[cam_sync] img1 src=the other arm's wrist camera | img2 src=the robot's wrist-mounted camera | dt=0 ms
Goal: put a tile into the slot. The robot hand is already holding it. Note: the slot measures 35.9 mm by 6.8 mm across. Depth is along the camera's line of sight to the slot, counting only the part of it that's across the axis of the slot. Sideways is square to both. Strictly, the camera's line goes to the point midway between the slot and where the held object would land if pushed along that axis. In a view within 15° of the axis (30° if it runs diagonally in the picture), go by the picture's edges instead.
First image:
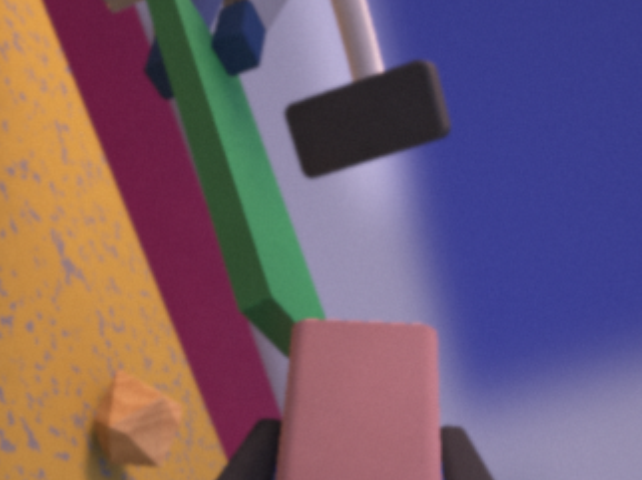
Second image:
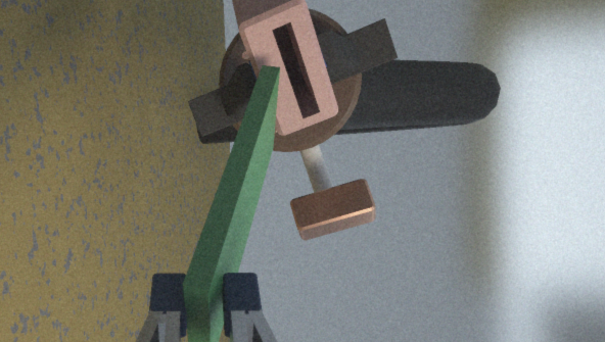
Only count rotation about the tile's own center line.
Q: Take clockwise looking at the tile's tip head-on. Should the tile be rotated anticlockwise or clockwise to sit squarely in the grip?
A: anticlockwise
